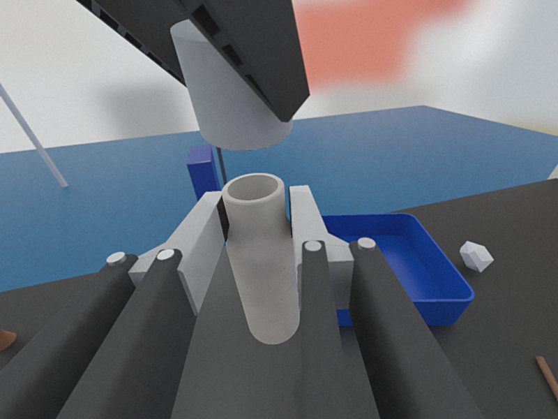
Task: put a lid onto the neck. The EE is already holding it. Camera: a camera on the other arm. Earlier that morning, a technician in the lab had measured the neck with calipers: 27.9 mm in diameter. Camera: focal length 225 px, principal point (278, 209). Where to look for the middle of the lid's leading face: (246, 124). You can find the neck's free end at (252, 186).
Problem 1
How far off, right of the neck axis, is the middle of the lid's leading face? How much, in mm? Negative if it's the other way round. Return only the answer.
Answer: 1.4

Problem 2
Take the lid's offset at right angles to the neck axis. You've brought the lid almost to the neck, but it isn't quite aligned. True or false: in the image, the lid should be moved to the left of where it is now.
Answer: True

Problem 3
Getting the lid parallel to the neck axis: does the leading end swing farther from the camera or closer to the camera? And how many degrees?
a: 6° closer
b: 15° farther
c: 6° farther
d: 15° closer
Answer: d

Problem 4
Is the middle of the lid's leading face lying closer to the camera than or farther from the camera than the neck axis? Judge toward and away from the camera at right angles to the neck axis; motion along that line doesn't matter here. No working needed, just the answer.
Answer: Closer

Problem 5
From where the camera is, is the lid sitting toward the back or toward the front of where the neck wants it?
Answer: front
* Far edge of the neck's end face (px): (251, 173)
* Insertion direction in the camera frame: [0.07, 0.82, 0.57]
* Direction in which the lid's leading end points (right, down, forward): [0.00, 0.65, 0.76]
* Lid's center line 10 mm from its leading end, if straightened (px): (242, 92)
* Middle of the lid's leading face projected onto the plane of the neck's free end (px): (257, 194)
